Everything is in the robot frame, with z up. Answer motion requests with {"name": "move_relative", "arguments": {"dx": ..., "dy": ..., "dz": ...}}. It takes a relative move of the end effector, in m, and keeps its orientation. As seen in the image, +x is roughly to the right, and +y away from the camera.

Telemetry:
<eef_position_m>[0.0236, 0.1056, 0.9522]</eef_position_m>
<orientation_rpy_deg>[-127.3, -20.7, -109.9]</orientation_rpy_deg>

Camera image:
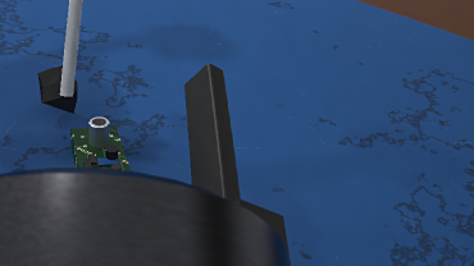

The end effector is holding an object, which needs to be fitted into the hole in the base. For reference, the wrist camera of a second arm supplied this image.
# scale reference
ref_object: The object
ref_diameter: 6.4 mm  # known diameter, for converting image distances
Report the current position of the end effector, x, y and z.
[0.0236, 0.1056, 0.9522]

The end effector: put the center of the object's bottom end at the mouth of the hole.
{"name": "move_relative", "arguments": {"dx": 0.0157, "dy": -0.0066, "dz": -0.0109}}

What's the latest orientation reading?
[-127.3, -20.7, -109.9]

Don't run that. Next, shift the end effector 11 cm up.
{"name": "move_relative", "arguments": {"dx": 0.0000, "dy": 0.0000, "dz": 0.1100}}
